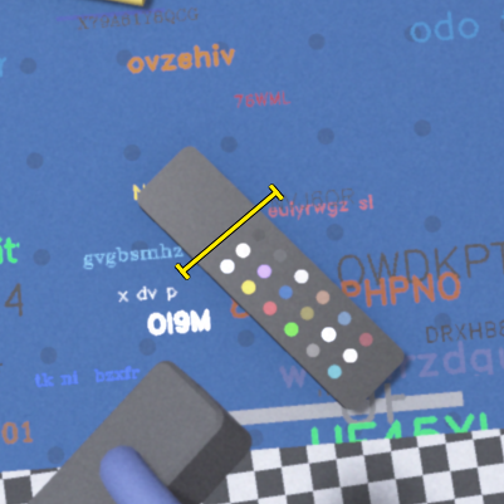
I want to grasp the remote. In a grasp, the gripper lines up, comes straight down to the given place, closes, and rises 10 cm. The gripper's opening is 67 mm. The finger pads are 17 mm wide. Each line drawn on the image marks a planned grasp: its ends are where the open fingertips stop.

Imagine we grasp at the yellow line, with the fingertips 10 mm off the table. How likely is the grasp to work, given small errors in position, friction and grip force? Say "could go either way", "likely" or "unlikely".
likely
